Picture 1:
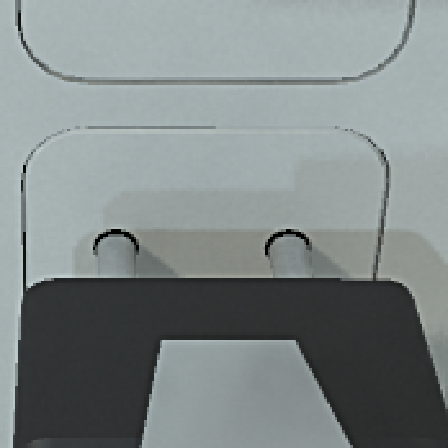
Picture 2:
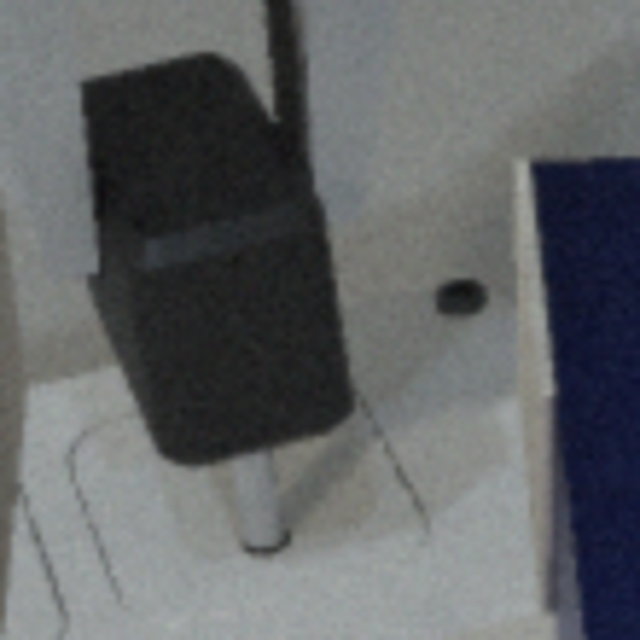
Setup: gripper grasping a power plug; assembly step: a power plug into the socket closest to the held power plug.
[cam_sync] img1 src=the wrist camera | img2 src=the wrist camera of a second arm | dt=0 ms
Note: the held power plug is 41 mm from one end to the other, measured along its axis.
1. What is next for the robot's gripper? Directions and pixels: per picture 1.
It's lined up and straight, so guide it straight in.
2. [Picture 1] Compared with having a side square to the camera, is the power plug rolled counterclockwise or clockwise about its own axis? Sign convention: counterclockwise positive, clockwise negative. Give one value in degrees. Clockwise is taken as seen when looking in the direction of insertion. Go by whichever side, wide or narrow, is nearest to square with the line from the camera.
-8
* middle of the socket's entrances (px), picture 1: x=201, y=247
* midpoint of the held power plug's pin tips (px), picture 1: x=201, y=248
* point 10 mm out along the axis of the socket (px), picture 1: x=208, y=306
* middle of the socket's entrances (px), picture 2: x=243, y=491
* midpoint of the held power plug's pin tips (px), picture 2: x=242, y=490
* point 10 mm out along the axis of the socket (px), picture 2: x=228, y=409
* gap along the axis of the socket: 0.1 mm
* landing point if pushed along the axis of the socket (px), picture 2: x=243, y=491
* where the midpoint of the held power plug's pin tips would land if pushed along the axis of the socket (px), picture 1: x=201, y=247
